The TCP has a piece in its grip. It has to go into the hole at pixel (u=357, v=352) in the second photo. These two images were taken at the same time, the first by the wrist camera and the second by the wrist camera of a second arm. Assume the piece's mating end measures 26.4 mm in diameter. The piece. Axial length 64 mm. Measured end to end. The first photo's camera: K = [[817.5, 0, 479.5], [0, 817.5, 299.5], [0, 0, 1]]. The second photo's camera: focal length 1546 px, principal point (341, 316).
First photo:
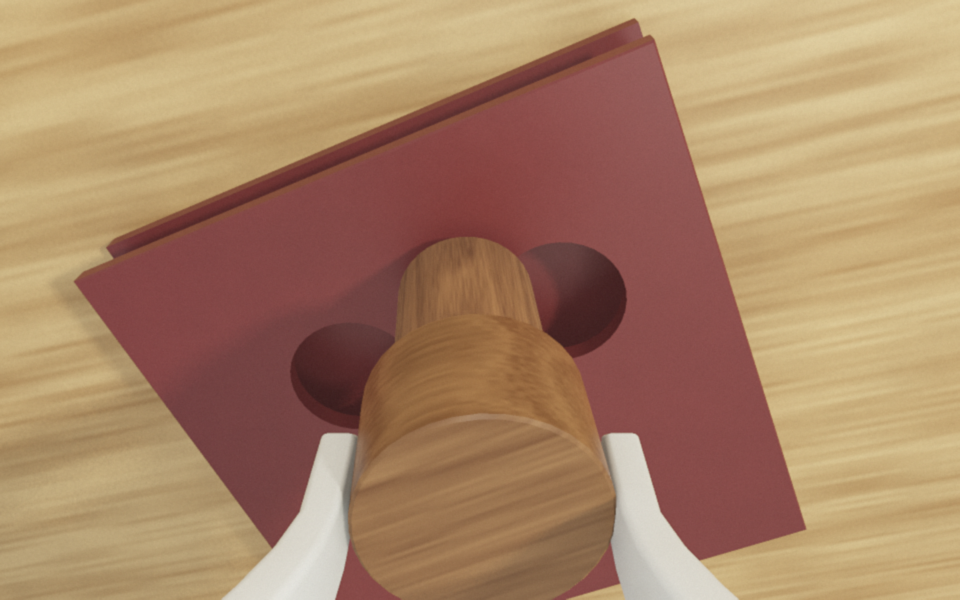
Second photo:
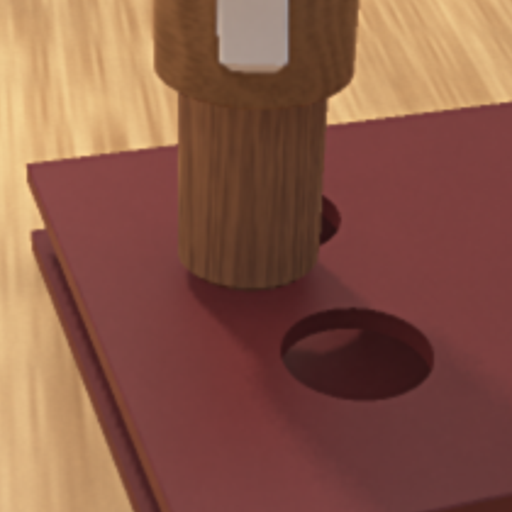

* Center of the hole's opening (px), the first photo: (354, 377)
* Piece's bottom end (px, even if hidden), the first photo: (465, 294)
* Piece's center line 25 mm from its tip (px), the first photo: (470, 362)
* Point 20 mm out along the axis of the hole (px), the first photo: (340, 436)
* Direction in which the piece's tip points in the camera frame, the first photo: [-0.05, -0.48, 0.88]
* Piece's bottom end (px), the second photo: (248, 258)
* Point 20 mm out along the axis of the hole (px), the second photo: (365, 257)
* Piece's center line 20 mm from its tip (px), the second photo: (251, 163)
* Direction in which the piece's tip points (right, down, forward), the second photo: [-0.06, 0.84, 0.54]
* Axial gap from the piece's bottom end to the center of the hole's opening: 2 mm
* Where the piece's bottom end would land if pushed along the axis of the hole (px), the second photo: (247, 268)
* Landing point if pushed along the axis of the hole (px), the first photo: (465, 288)
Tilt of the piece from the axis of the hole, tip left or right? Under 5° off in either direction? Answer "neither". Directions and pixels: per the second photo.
neither
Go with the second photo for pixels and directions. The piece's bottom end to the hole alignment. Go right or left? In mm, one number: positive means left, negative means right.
-21
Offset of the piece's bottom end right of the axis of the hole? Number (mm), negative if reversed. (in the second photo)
-21
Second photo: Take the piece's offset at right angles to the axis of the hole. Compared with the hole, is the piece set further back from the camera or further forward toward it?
Further back
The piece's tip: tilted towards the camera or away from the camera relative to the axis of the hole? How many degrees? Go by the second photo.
3° towards
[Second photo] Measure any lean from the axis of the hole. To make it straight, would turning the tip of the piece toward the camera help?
No
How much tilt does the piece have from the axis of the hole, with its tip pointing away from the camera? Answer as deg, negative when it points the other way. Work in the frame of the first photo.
1
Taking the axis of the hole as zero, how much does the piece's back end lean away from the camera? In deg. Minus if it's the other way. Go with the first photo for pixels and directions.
-1
